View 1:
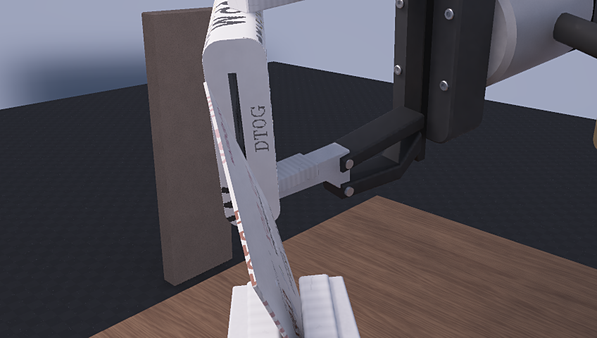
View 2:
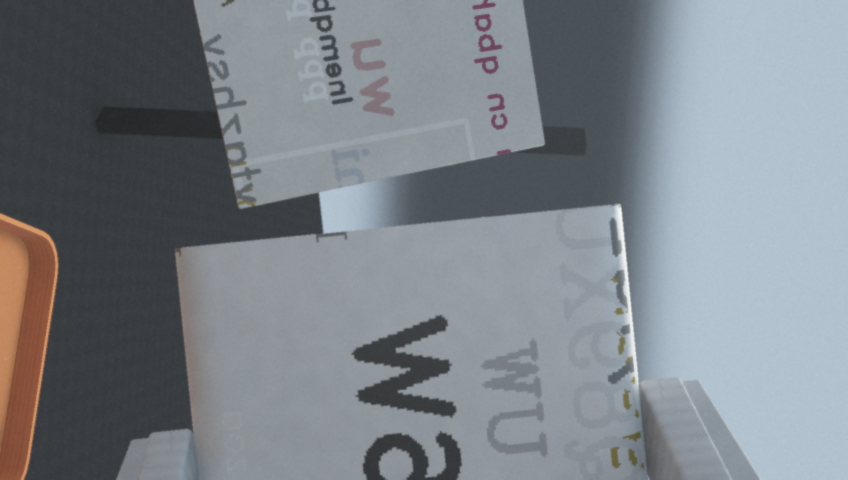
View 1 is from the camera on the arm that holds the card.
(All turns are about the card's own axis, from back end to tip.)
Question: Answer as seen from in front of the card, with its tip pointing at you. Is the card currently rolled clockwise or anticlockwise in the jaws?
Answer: Clockwise
